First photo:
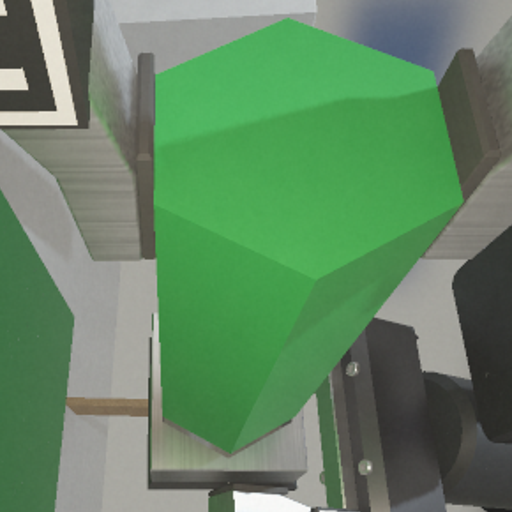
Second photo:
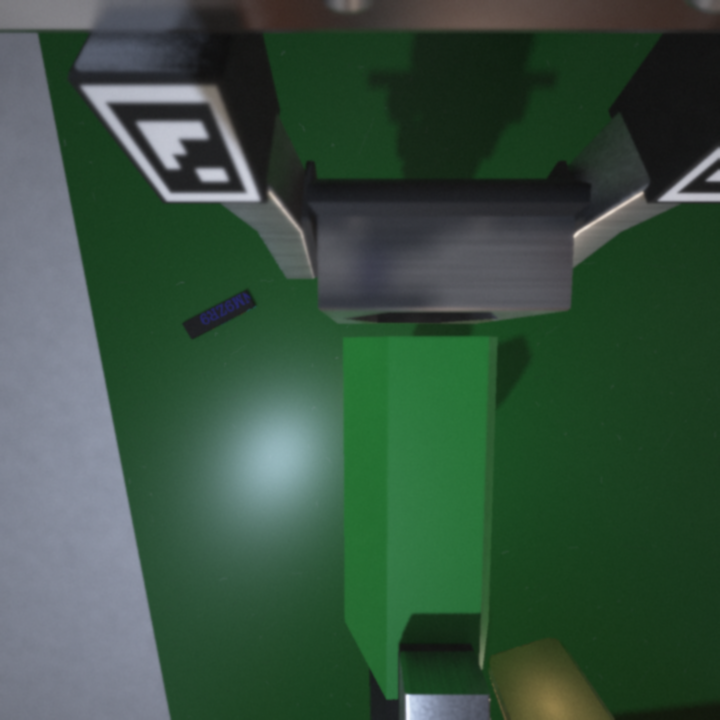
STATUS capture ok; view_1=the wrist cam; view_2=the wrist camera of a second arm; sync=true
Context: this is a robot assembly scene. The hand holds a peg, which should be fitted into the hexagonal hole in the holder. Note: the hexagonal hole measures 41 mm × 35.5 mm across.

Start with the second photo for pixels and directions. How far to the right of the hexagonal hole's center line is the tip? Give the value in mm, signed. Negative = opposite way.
0.0
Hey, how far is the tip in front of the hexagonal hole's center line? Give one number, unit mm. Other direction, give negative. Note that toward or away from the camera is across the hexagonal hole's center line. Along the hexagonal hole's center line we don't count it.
-0.1
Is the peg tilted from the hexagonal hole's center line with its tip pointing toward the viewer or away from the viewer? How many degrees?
0°
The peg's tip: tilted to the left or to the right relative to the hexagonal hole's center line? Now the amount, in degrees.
0°
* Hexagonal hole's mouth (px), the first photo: [225, 387]
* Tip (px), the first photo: [227, 380]
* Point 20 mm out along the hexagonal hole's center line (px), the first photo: [234, 357]
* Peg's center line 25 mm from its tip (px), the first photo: [239, 339]
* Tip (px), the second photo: [420, 337]
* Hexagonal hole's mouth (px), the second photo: [420, 318]
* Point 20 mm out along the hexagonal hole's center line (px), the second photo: [419, 394]
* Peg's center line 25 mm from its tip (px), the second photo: [419, 430]
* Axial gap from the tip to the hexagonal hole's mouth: 4.9 mm
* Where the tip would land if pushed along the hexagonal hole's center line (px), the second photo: [420, 318]
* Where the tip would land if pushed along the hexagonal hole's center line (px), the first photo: [225, 387]
